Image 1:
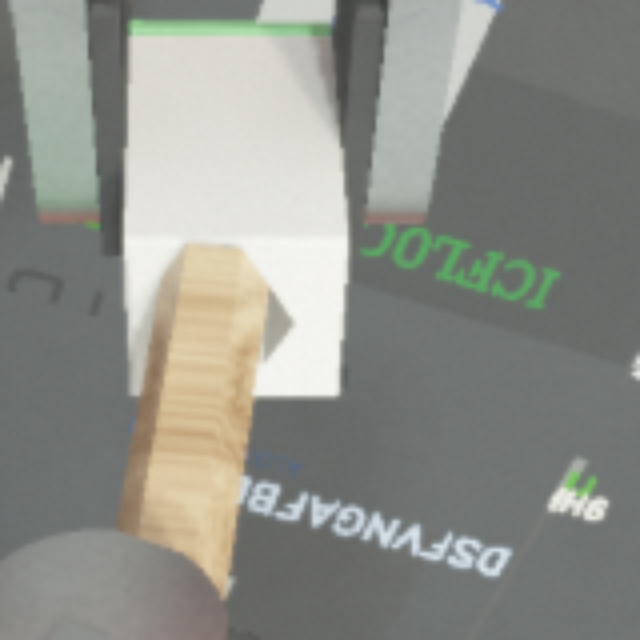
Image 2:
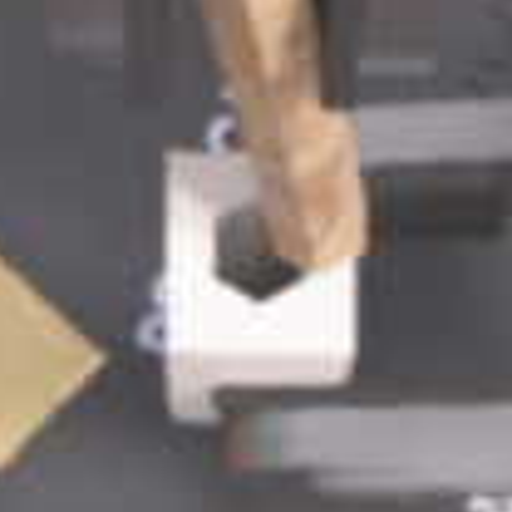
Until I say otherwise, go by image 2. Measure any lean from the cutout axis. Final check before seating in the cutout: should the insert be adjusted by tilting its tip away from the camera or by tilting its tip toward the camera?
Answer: It should be adjusted by tilting its tip 7° away from the camera.

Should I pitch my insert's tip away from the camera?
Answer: Yes.

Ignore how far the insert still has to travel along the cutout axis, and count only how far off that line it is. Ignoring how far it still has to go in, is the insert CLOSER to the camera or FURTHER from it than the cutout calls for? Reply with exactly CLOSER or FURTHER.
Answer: FURTHER

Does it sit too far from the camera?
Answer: Yes.

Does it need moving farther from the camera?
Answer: No.

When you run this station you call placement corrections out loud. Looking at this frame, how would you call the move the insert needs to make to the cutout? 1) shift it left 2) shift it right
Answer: 1

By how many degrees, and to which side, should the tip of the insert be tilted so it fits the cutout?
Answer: 9° to the left

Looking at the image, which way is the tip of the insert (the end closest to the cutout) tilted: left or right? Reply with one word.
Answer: right

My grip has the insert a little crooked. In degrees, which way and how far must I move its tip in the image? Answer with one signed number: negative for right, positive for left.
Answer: 9°
